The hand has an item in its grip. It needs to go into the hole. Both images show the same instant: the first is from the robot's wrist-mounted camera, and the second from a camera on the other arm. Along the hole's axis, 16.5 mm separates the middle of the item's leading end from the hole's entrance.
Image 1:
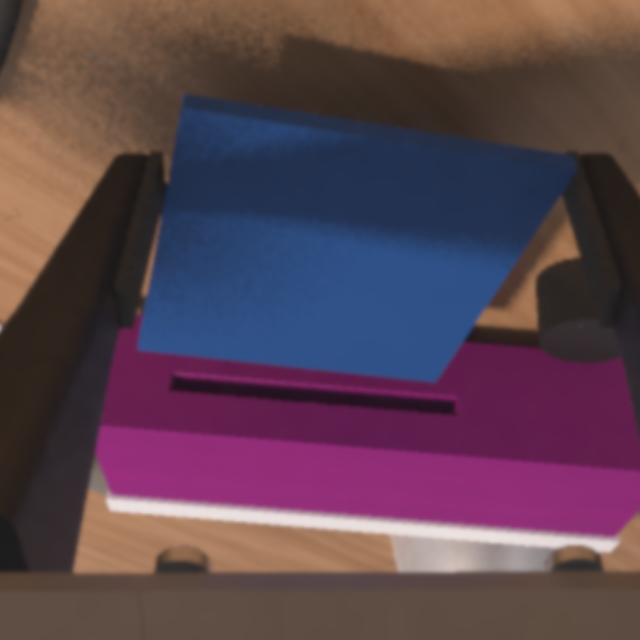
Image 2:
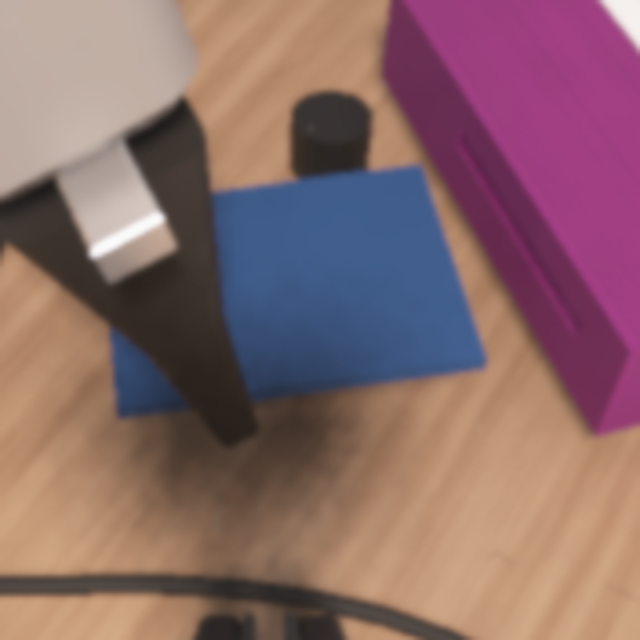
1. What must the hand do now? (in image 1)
Swing the item's rear end 10 degrees left and 3 degrees towards the camera, pivoting on its leading end. Turn it 4 degrees clockwise, as seen from its rear end. Shift the item 5.2 mm right. Then push it straight in.

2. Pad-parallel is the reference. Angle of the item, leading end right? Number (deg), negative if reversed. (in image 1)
-14

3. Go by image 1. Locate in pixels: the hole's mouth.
(314, 394)

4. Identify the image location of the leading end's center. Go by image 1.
(290, 360)

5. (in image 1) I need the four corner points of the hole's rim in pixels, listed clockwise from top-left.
(173, 373), (456, 398), (456, 414), (170, 390)

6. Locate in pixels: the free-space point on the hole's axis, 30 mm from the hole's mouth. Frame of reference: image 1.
(320, 327)

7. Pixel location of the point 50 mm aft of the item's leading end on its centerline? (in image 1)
(353, 213)

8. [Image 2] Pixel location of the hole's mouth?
(514, 228)

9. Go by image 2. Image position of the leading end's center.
(451, 259)

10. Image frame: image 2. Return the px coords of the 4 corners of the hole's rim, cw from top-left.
(460, 130), (580, 323), (576, 336), (457, 144)

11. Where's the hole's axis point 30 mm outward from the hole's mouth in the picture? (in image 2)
(379, 258)

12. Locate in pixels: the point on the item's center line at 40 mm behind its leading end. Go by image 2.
(256, 285)

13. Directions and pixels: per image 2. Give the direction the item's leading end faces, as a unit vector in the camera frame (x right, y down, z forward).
[0.99, -0.14, 0.02]

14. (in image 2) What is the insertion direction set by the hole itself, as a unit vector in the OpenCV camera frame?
[0.95, -0.26, 0.16]

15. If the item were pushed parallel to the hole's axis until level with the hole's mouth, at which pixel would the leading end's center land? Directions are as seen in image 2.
(526, 242)

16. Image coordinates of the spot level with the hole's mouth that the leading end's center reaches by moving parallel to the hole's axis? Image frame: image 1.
(289, 394)

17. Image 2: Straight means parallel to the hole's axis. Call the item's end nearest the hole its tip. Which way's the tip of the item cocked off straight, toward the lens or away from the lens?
Toward
